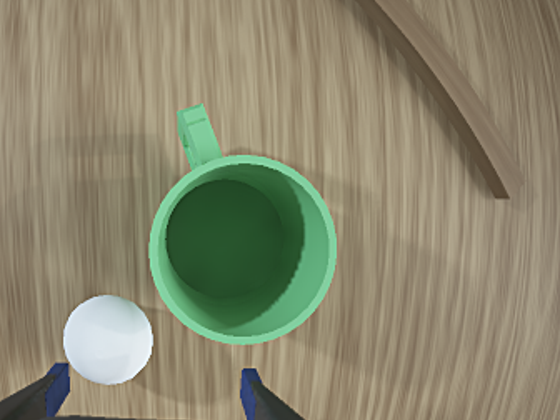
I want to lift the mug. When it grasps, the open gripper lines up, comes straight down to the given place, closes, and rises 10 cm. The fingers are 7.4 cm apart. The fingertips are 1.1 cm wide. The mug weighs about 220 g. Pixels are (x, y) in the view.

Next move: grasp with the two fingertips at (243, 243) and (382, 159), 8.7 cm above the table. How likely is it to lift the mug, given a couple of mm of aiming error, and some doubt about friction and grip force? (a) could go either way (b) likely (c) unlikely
a
